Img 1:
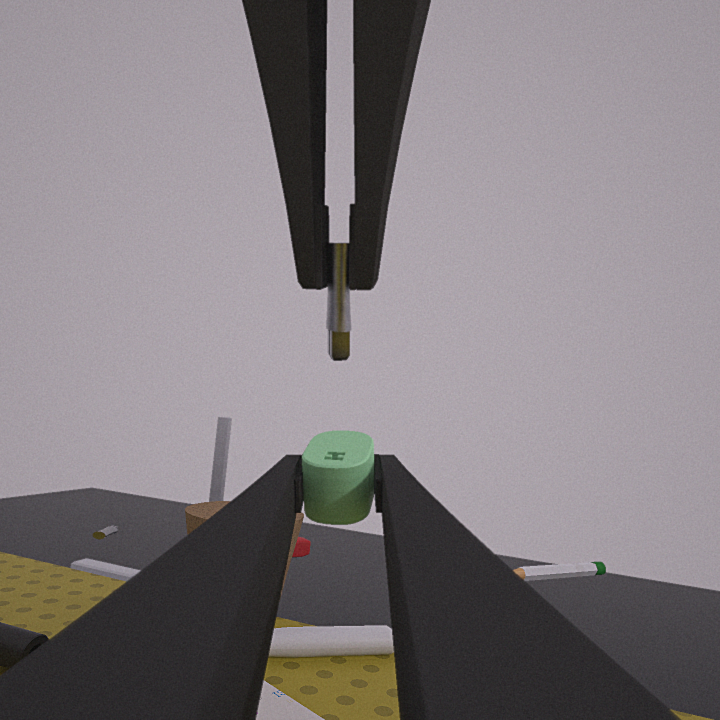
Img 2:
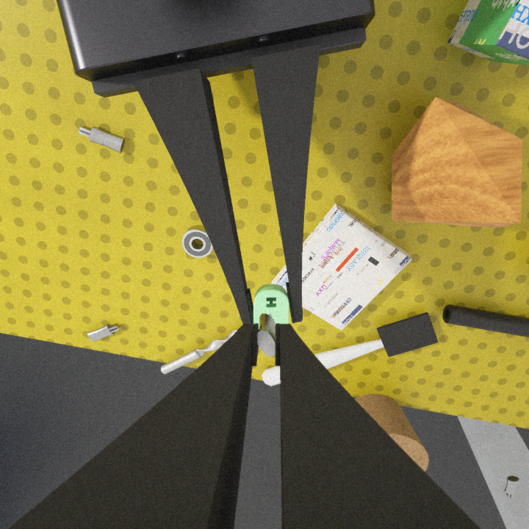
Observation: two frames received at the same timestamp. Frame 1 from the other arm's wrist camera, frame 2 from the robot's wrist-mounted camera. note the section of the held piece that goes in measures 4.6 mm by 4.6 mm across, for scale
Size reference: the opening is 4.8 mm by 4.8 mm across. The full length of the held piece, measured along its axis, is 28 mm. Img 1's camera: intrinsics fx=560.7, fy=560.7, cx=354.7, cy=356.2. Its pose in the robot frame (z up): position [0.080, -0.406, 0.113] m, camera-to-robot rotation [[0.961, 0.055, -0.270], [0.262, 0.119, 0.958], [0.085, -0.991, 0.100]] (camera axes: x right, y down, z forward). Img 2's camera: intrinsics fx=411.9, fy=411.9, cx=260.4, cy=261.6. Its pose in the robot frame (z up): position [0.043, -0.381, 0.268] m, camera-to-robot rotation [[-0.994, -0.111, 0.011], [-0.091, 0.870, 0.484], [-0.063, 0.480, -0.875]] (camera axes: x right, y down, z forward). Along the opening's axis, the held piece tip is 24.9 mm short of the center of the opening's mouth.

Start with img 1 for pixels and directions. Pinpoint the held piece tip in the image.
(338, 359)

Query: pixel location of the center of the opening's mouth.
(334, 455)

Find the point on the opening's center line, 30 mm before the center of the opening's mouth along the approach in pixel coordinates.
(331, 340)

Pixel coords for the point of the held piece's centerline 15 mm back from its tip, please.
(338, 298)

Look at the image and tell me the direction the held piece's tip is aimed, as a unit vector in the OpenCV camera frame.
[-0.01, 0.98, 0.21]

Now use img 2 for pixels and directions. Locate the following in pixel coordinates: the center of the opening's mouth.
(271, 302)

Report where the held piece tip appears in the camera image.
(268, 318)

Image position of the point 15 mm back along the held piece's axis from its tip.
(267, 331)

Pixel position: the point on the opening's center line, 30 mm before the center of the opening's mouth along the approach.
(271, 319)

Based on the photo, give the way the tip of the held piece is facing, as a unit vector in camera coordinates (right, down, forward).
[0.04, -0.18, 0.98]

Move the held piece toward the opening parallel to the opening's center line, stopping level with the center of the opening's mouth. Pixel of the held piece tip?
(268, 305)

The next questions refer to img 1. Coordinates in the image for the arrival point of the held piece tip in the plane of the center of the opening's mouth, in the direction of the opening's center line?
(340, 453)

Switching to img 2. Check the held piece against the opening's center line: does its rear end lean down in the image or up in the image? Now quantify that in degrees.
3° down

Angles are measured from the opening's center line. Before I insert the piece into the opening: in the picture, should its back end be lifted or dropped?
Lifted

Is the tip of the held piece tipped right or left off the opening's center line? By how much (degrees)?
1° right

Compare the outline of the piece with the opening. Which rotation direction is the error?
Counterclockwise

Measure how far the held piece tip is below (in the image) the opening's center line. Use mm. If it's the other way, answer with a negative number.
1

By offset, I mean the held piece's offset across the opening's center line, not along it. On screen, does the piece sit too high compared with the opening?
No

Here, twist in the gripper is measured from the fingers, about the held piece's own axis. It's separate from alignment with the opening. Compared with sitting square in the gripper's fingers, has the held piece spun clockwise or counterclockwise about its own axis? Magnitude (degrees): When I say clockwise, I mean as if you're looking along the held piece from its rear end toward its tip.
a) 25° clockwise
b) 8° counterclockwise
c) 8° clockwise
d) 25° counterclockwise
d
